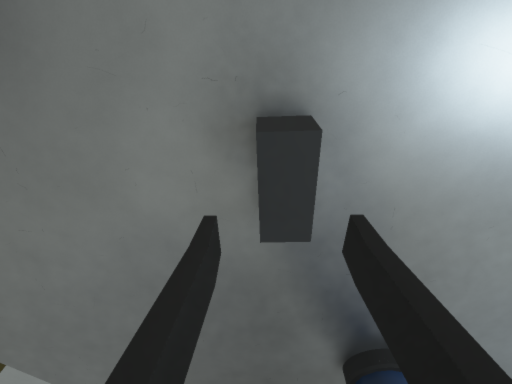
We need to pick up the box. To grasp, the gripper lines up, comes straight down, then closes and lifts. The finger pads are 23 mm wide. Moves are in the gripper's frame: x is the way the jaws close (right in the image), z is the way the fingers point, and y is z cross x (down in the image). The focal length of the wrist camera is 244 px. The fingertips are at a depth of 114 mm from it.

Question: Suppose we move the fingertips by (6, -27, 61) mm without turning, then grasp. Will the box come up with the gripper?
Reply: Yes
